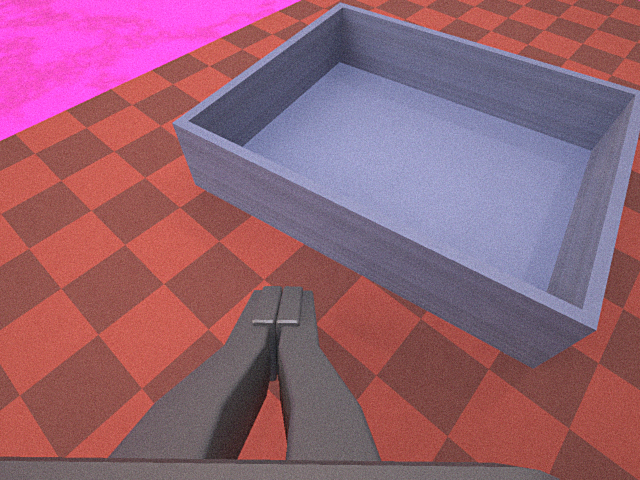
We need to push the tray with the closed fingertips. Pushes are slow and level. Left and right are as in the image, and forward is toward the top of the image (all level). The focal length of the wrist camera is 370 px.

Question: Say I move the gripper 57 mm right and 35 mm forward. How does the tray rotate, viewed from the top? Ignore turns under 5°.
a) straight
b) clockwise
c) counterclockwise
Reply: c
